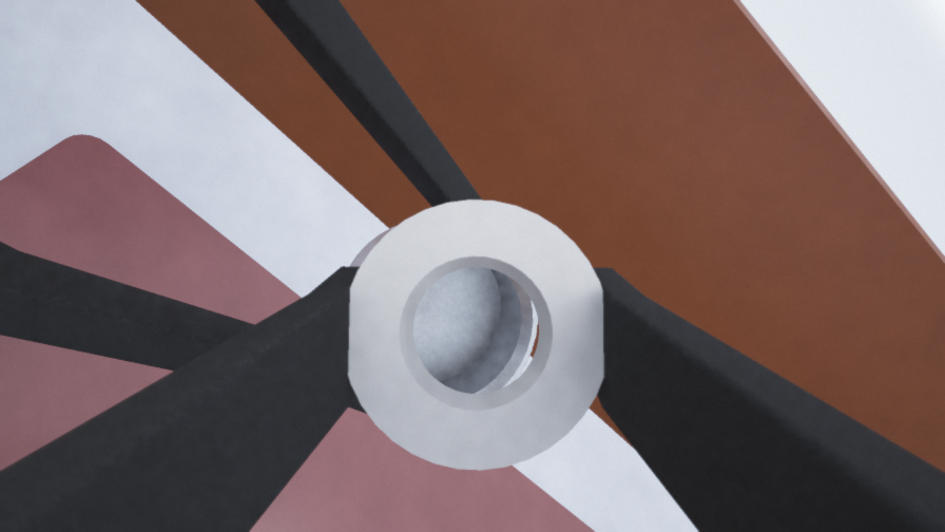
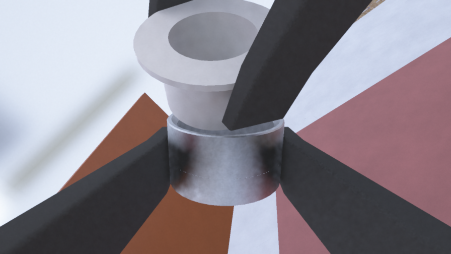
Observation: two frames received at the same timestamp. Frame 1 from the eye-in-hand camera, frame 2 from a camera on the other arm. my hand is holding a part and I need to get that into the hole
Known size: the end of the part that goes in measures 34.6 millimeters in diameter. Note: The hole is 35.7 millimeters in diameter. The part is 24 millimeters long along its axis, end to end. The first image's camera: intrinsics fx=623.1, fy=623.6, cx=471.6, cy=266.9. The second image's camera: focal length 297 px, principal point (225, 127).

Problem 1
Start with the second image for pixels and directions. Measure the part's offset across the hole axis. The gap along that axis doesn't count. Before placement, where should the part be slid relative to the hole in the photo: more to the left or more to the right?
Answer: It should be slid more to the right.

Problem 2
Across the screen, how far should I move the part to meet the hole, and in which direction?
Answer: 3.5 mm to the right
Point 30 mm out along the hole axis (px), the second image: (226, 31)
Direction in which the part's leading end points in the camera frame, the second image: [0.01, 0.66, 0.75]

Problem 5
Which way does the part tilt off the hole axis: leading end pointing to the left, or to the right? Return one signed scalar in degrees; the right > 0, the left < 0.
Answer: +1.7

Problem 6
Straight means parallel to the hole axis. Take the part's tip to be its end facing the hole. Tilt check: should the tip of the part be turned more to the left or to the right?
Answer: left
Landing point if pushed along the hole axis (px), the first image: (459, 316)
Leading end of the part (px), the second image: (216, 93)
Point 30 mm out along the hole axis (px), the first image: (517, 387)
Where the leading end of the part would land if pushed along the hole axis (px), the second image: (216, 118)
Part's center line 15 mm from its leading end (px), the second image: (214, 58)

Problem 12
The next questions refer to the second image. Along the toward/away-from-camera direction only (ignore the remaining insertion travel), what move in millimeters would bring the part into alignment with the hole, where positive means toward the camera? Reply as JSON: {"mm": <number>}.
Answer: {"mm": -1.4}

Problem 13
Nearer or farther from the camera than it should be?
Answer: nearer
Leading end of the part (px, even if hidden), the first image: (476, 330)
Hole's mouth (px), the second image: (225, 117)
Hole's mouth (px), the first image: (455, 332)

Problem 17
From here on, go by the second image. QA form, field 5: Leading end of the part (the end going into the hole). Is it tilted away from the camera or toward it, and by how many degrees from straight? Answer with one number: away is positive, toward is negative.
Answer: 30.7°

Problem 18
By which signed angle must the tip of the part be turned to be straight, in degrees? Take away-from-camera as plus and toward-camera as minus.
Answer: -30.7°

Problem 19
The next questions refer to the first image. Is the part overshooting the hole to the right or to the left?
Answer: right

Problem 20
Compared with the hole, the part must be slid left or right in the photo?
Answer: Left
